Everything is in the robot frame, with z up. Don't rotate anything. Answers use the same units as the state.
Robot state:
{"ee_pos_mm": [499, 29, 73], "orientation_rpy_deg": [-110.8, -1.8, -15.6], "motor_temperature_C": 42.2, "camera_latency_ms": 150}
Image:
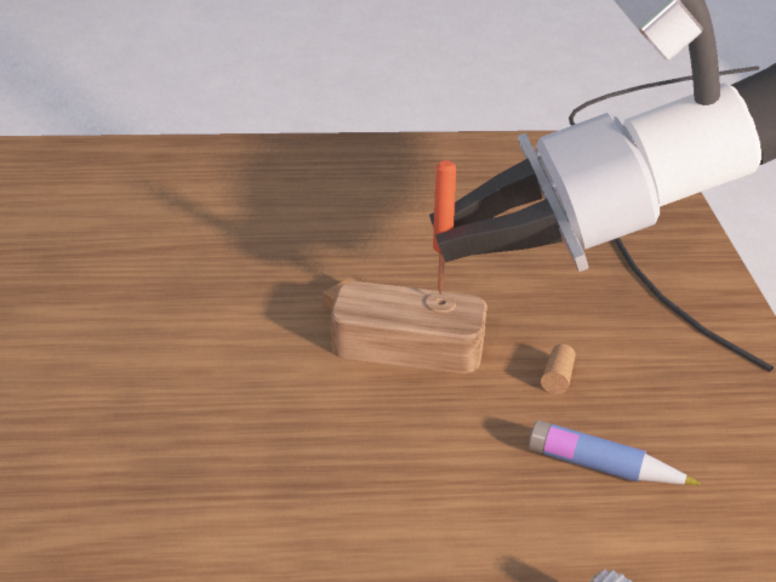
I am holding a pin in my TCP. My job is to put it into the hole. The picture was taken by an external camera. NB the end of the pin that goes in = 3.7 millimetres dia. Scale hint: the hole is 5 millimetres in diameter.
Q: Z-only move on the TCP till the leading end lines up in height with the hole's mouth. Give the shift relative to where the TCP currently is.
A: [0, 0, -3]
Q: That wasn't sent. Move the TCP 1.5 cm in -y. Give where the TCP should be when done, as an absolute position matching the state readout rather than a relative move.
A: [499, 14, 73]
